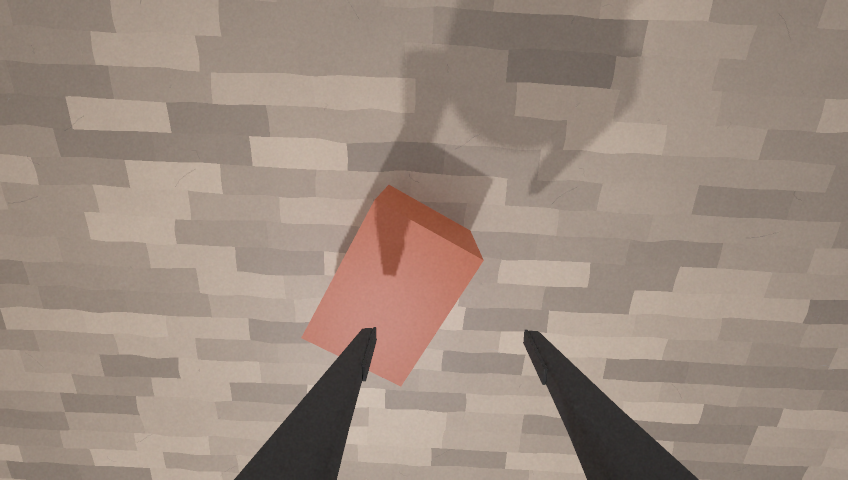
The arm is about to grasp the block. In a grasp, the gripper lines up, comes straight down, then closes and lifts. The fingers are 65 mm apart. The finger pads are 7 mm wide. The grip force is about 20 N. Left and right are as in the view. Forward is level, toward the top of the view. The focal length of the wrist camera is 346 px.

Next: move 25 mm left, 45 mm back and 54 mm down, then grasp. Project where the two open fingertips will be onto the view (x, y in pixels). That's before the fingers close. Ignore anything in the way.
[353, 349] and [456, 351]

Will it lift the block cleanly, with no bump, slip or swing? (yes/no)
no

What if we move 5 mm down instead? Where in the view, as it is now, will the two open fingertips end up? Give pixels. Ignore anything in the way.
[378, 327] and [520, 330]

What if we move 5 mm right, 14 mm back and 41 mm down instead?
[397, 317] and [512, 319]

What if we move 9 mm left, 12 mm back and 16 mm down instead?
[364, 338] and [495, 340]

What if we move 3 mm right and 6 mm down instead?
[384, 326] and [526, 329]

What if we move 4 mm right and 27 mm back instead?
[388, 385] and [528, 388]

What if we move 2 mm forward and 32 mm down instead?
[385, 298] and [508, 300]

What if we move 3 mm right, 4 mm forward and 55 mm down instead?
[394, 278] and [504, 279]

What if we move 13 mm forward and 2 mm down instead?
[376, 304] and [524, 307]
